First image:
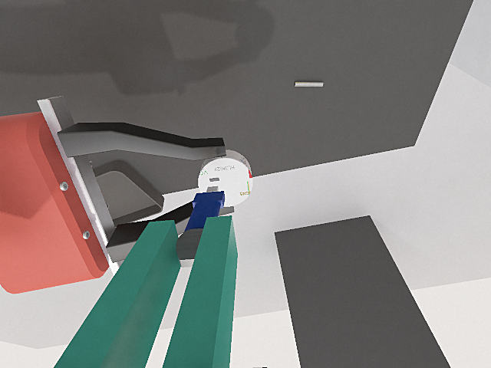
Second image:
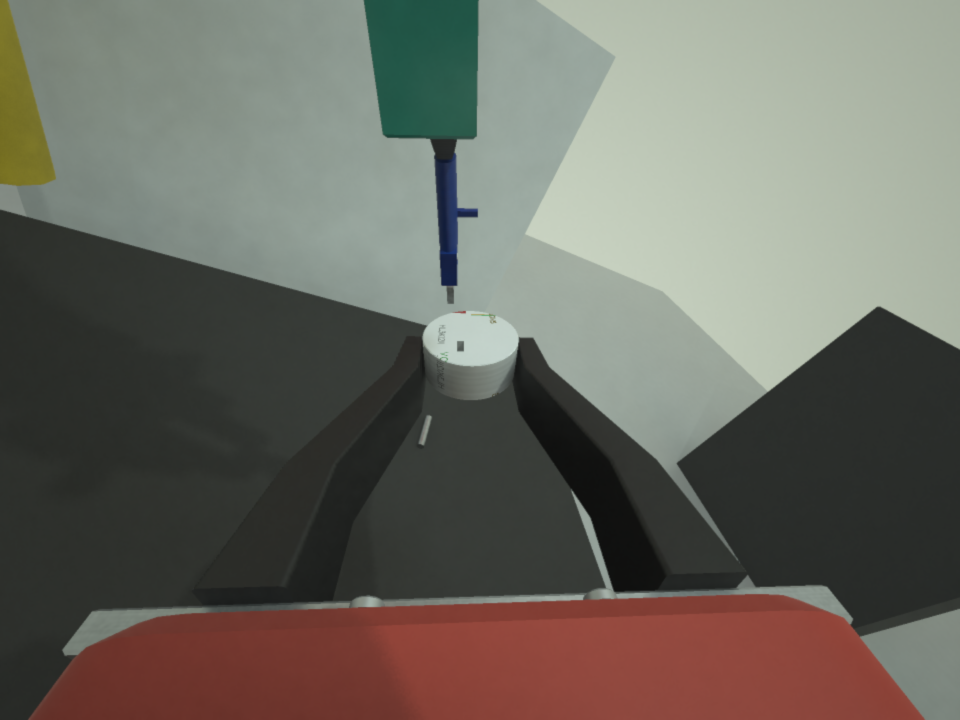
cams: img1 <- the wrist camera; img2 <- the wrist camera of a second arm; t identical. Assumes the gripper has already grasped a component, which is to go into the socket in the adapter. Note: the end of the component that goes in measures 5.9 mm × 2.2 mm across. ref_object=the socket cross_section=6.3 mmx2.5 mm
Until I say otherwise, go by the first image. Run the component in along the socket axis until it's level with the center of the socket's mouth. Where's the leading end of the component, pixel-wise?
(215, 174)
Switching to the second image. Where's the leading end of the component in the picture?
(451, 298)
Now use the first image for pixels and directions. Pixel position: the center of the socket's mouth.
(214, 179)
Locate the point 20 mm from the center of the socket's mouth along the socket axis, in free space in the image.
(212, 194)
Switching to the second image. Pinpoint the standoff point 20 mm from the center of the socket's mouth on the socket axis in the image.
(460, 295)
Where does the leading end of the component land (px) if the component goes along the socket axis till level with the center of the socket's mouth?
(451, 344)
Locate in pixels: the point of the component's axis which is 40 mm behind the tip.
(445, 159)
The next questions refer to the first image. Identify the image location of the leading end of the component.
(213, 188)
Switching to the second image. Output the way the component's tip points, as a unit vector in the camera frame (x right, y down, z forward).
[-0.02, 0.73, 0.68]
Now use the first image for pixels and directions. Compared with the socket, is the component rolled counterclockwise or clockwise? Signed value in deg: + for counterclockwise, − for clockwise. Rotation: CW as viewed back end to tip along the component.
0
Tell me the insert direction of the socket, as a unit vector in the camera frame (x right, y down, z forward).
[-0.06, -0.41, 0.91]
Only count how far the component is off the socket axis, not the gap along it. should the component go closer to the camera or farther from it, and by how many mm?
farther from the camera, 3.3 mm
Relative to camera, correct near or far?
Far
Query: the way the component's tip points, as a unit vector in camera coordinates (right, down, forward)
[0.02, -0.40, 0.92]
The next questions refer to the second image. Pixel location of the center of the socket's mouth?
(460, 345)
